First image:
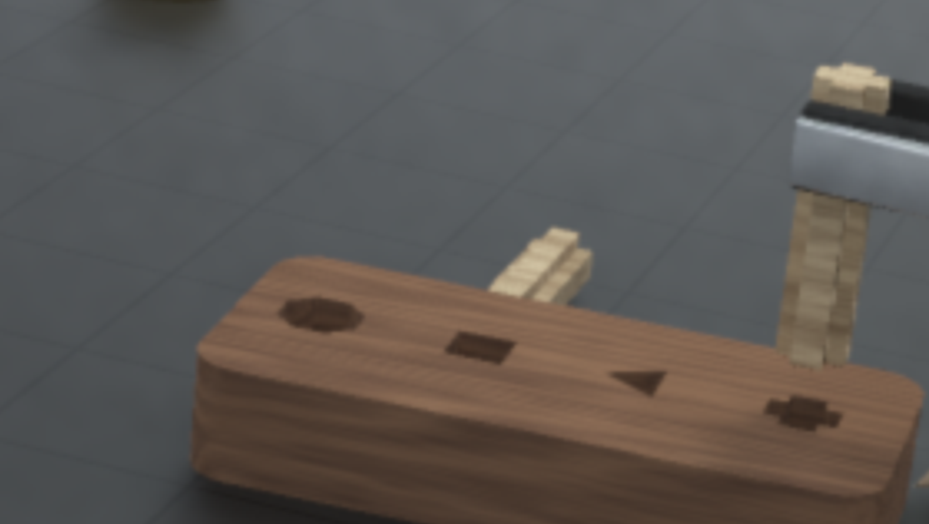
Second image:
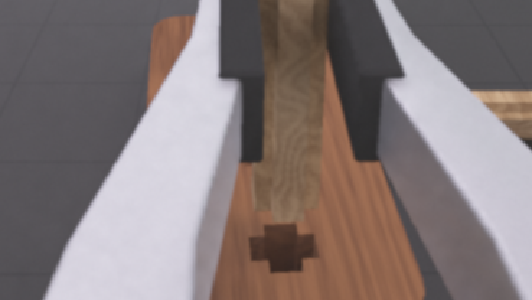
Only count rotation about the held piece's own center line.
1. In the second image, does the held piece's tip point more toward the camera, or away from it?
away

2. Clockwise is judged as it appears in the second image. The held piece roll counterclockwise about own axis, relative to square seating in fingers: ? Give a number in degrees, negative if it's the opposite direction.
3

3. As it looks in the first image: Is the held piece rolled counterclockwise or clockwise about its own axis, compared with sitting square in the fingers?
counterclockwise

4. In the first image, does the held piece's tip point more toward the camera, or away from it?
away

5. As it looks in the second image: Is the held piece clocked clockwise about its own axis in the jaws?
no

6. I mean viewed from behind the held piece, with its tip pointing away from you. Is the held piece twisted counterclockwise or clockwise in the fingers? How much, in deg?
counterclockwise, 3 degrees
